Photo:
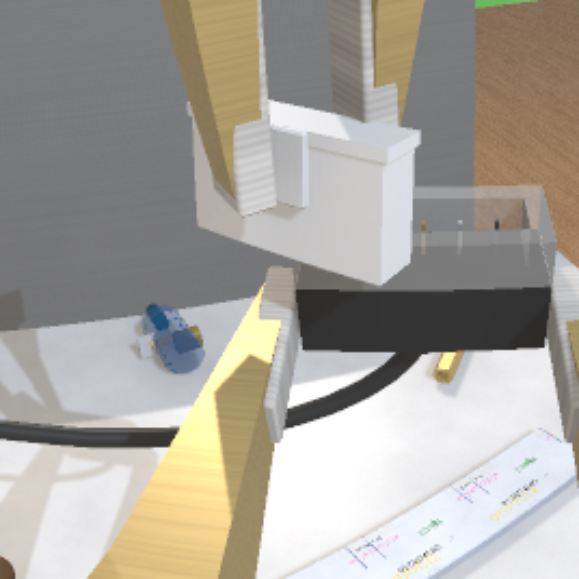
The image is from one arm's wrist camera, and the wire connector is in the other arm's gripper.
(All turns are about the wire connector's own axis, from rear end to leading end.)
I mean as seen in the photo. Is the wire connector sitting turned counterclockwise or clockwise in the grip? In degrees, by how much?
counterclockwise, 26°
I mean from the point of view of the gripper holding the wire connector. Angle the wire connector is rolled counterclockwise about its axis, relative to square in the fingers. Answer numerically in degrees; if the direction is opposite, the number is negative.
26
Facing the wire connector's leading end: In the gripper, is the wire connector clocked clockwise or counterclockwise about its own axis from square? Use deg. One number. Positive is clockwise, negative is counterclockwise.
26
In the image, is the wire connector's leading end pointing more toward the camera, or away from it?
away
